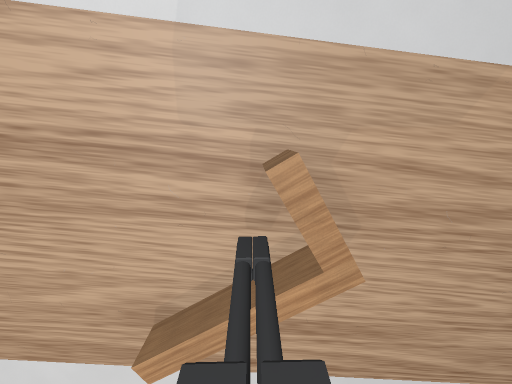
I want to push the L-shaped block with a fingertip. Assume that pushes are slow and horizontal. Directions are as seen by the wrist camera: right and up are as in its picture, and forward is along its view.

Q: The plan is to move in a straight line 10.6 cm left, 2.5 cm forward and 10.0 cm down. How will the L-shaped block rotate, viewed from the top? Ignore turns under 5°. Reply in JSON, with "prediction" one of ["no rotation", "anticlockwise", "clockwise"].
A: {"prediction": "no rotation"}

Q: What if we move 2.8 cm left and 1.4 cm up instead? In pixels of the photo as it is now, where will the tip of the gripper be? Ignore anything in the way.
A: (204, 221)

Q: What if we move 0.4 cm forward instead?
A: (252, 244)

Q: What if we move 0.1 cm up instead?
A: (252, 244)

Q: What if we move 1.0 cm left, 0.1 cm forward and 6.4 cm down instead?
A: (235, 356)
